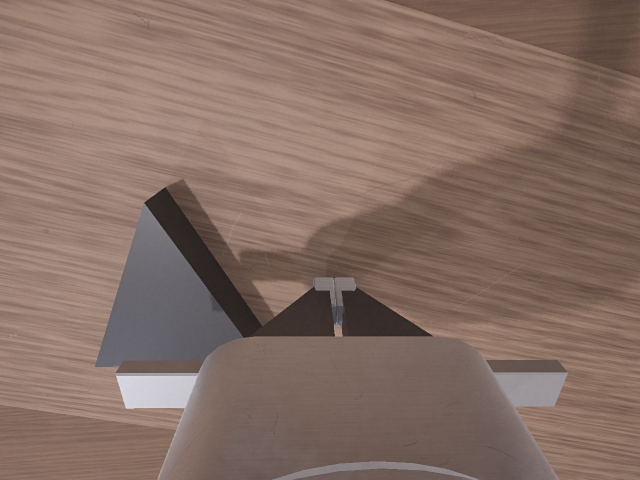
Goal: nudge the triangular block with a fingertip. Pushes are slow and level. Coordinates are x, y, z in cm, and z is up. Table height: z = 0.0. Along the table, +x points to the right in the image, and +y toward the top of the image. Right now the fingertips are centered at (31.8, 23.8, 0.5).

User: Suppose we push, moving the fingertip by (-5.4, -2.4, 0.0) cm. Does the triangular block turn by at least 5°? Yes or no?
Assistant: Yes
